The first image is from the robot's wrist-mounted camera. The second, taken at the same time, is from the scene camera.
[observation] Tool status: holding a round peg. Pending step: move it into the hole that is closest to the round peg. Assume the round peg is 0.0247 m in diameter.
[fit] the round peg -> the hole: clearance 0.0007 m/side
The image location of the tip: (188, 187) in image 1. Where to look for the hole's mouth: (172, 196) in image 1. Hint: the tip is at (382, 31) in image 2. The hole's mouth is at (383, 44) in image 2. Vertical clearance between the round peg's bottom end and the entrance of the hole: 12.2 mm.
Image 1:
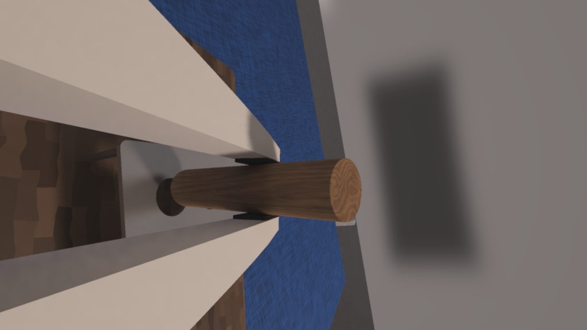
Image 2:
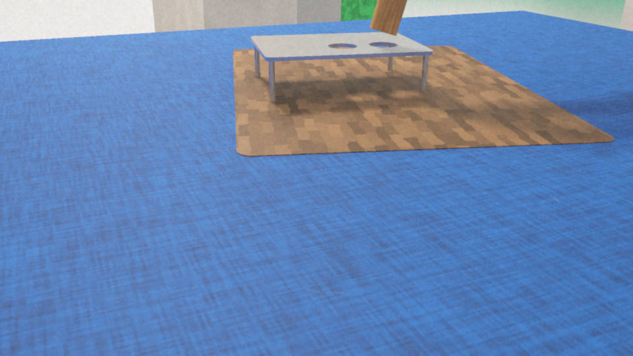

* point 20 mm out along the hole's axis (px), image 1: (195, 194)
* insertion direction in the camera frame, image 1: [-0.91, 0.14, 0.38]
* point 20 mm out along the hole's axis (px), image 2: (384, 21)
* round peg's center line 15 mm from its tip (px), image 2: (388, 15)
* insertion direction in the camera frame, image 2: [-0.01, 0.92, 0.39]
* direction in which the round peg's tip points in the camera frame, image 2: [-0.28, 0.93, 0.23]
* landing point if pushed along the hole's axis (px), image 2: (382, 45)
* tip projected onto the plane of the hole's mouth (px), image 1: (175, 189)
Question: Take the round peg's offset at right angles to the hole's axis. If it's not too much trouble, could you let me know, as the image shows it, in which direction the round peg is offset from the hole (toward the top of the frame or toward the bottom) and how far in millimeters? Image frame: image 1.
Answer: Toward the top of the frame, 4.7 mm
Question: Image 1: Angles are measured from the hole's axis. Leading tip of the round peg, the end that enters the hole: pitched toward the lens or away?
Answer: Away
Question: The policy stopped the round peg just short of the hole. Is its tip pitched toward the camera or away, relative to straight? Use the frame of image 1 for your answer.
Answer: Its tip is pitched away from the camera.
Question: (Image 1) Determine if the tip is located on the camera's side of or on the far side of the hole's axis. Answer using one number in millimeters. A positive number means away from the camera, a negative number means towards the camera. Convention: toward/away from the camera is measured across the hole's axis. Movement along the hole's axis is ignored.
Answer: 2.9
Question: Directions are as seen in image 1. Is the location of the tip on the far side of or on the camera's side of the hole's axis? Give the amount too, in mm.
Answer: 2.9 mm to the far side
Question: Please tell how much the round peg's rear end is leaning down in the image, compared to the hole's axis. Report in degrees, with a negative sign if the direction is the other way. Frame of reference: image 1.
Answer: 5
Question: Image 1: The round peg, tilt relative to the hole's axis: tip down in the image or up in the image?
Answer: up
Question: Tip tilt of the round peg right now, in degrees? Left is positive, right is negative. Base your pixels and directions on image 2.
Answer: +14°
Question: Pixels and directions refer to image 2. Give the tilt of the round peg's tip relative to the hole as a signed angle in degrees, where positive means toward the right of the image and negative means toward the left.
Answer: -14°
